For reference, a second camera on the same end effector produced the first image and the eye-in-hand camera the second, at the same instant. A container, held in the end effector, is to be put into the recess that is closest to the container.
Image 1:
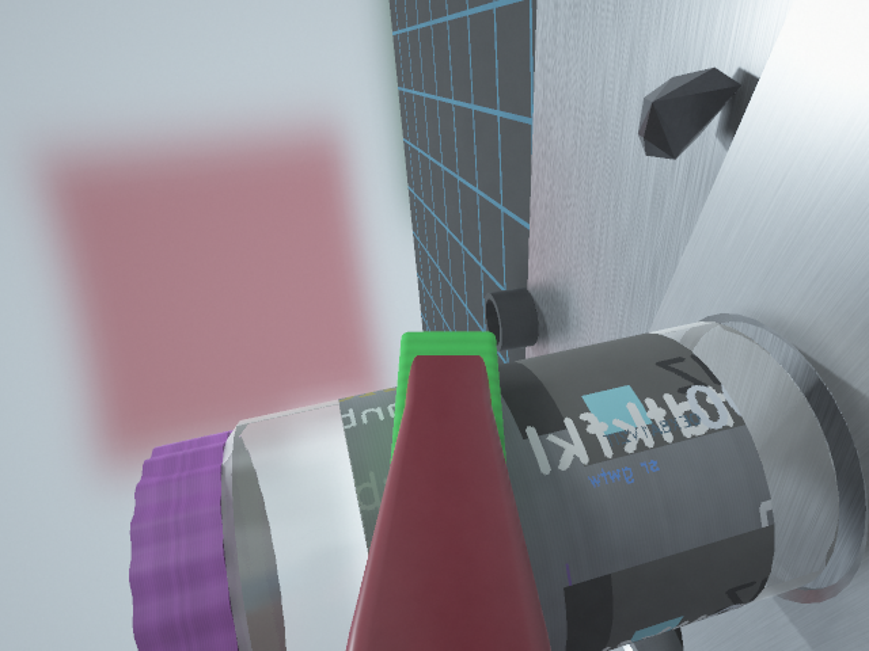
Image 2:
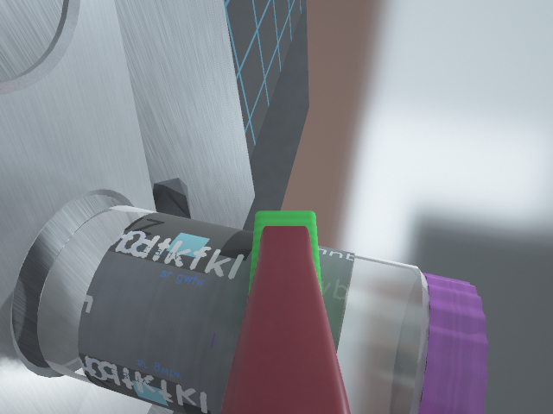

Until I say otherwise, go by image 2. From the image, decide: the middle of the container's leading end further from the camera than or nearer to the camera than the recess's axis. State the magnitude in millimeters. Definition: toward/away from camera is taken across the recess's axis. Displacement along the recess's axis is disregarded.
Further, 2.1 mm
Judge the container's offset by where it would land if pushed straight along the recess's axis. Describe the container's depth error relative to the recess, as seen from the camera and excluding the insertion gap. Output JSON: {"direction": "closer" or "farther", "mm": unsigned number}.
{"direction": "farther", "mm": 2.1}
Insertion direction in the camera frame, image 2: [-0.97, -0.16, 0.18]
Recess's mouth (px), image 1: (744, 452)
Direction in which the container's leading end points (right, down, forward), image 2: [-0.96, -0.18, 0.21]
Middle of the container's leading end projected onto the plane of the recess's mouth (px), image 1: (748, 445)
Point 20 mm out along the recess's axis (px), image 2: (149, 292)
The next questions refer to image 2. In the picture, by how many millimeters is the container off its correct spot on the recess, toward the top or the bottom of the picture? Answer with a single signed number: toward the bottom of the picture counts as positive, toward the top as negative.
+1.1 mm
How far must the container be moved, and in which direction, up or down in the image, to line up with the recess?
1.1 mm up
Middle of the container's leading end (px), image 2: (103, 285)
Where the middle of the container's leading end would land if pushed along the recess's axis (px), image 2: (95, 284)
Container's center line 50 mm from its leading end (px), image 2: (248, 324)
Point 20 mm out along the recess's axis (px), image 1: (657, 472)
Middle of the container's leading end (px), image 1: (734, 448)
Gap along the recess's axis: 3.1 mm
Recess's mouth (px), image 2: (92, 279)
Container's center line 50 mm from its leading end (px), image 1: (506, 509)
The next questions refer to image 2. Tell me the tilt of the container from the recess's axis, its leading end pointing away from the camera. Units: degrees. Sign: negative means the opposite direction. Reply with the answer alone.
1
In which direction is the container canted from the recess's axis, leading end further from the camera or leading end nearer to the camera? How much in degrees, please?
Further, 1 degree
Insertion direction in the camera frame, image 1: [0.97, -0.16, 0.18]
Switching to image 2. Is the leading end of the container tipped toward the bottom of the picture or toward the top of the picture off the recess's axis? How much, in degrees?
Up, 2 degrees
